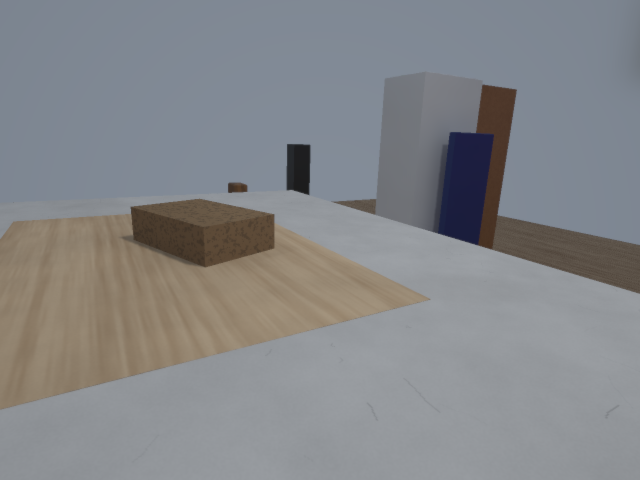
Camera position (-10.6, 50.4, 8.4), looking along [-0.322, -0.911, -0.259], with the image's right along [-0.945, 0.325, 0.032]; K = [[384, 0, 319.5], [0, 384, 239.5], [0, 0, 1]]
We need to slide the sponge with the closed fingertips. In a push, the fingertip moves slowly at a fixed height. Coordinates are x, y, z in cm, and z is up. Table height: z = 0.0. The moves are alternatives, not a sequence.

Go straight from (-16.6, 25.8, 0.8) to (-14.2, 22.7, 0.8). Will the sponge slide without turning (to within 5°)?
Yes.

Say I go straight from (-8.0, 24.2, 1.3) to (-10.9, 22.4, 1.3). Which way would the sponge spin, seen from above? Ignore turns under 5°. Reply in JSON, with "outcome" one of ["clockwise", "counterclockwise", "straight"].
{"outcome": "counterclockwise"}

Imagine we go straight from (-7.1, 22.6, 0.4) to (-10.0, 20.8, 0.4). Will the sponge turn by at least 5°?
No.

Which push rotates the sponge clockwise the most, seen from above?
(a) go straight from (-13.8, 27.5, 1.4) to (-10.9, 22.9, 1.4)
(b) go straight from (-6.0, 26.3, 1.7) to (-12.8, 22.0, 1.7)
(a)

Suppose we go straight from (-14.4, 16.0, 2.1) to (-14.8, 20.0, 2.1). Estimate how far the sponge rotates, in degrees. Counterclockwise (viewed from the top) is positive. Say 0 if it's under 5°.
-13

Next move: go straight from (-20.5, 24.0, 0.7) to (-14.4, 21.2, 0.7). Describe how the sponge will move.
It slides along with almost no turn.
